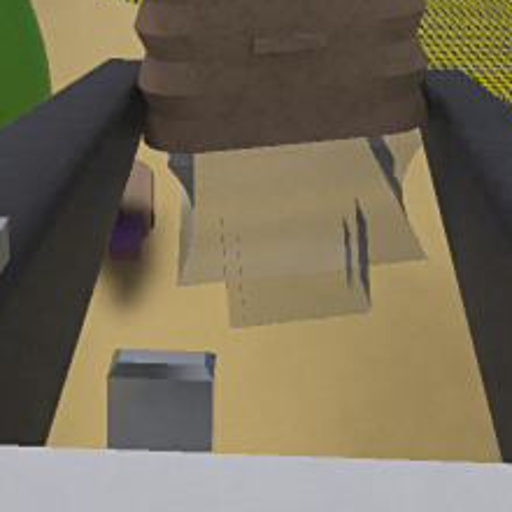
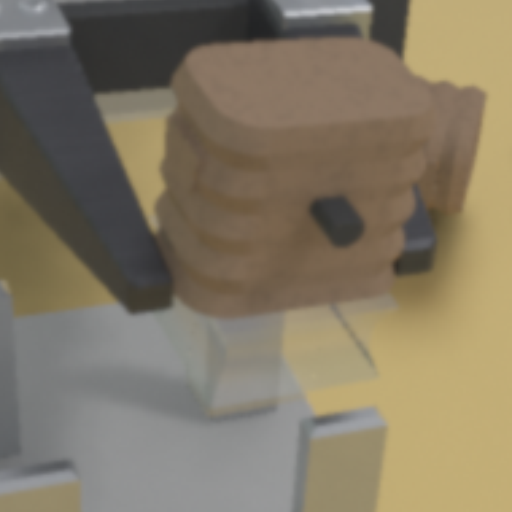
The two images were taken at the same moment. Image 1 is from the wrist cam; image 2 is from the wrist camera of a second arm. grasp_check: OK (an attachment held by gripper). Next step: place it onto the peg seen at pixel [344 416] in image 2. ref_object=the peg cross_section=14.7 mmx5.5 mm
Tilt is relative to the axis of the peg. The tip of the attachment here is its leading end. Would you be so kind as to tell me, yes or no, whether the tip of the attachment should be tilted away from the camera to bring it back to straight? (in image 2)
No
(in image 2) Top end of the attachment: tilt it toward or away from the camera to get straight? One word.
away
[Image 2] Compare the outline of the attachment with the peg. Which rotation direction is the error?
Counterclockwise
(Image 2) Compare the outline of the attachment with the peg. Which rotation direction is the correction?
Clockwise
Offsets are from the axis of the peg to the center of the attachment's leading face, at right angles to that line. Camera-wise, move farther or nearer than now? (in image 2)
Farther
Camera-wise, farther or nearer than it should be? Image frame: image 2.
Nearer
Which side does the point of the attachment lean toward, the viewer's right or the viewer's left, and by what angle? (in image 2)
The viewer's left, 6°
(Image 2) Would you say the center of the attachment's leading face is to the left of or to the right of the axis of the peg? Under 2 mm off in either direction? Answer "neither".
Left
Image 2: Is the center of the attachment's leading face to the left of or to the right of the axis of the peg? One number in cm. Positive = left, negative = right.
1.72
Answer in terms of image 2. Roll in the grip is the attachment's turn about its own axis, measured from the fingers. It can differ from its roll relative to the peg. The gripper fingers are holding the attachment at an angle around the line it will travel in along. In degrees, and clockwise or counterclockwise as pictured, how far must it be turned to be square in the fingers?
6 degrees, clockwise
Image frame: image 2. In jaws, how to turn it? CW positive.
+6°
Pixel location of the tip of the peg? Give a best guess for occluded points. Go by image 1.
[162, 356]
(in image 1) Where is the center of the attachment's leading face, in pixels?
[297, 301]
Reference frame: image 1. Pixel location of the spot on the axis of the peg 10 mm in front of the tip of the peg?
[162, 292]
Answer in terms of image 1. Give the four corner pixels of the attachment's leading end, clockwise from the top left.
[226, 290], [358, 275], [372, 314], [229, 330]
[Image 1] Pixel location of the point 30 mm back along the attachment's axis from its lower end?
[283, 90]
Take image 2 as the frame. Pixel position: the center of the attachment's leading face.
[246, 390]
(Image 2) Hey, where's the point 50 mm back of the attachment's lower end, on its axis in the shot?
[299, 137]
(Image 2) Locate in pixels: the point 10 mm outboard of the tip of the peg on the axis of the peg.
[350, 371]
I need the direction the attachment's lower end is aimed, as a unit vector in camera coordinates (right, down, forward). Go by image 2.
[-0.22, 0.72, 0.66]
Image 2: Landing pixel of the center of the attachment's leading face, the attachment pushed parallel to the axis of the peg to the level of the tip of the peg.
[244, 432]
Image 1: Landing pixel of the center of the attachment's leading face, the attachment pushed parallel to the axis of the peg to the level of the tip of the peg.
[295, 362]
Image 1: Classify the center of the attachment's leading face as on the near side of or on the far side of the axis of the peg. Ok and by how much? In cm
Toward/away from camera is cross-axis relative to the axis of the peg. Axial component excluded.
Near side, 0.14 cm
